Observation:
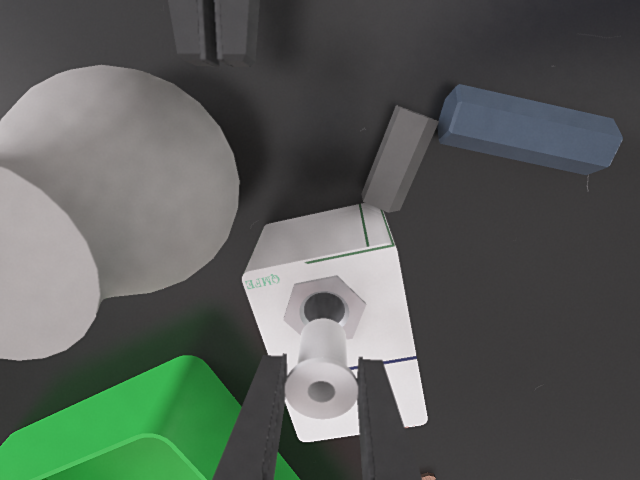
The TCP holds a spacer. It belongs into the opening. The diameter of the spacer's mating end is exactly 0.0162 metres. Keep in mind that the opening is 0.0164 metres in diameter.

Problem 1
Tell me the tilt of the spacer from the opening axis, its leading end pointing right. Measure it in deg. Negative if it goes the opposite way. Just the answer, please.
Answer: 0
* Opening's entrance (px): (324, 312)
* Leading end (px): (323, 337)
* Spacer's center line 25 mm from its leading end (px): (321, 389)
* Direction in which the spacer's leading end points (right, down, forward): [0.03, -0.39, 0.92]
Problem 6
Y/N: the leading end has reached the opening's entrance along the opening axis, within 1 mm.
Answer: No
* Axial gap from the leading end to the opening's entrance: 16 mm
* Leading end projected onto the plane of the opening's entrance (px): (324, 312)
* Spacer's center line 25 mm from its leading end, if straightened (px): (321, 389)
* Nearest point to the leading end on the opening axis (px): (323, 337)
